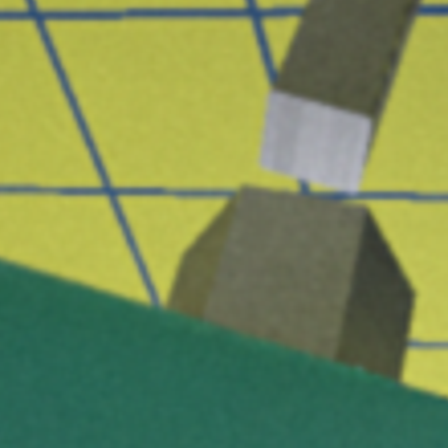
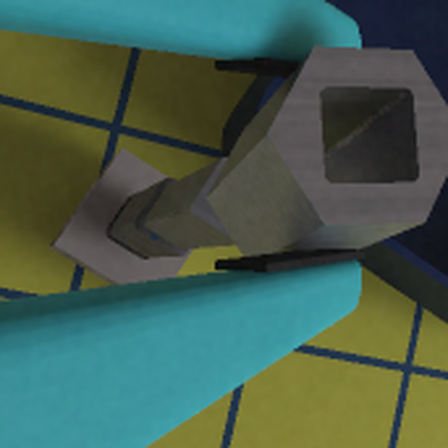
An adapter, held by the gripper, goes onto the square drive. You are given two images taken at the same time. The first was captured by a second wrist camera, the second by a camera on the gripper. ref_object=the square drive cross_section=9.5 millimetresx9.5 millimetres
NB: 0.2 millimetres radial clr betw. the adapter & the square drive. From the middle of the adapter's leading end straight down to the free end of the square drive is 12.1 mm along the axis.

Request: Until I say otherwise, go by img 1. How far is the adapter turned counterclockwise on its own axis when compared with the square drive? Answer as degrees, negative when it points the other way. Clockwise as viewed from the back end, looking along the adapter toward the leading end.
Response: 34
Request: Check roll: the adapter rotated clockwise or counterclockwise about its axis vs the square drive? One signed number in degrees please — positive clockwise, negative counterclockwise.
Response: -34
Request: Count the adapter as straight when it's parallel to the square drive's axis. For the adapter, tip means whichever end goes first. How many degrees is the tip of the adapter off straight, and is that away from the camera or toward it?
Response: 5°, away from the camera
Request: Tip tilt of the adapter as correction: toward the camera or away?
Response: As correction, the tip should be tilted 5° toward the camera.
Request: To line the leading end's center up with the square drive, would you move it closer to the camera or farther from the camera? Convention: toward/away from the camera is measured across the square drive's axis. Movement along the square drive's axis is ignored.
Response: Closer
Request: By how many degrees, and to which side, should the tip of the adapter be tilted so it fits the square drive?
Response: 4° to the right
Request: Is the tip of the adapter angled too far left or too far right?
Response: Too far left
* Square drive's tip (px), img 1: (314, 143)
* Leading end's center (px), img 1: (300, 271)
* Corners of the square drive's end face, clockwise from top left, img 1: (268, 89), (372, 119), (357, 195), (258, 167)
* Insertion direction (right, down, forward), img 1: [0.19, -0.77, 0.61]
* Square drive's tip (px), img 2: (234, 200)
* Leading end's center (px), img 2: (284, 196)
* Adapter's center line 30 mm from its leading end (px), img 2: (347, 151)
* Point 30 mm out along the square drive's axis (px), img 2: (286, 186)
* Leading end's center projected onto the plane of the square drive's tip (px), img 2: (264, 201)
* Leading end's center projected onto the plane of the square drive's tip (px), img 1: (332, 179)
